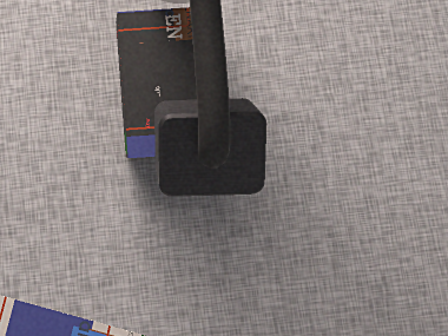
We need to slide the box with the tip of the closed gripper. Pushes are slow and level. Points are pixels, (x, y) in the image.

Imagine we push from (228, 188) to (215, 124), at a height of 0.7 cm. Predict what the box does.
It slides, and turns counterclockwise by about 10° (seen from above).
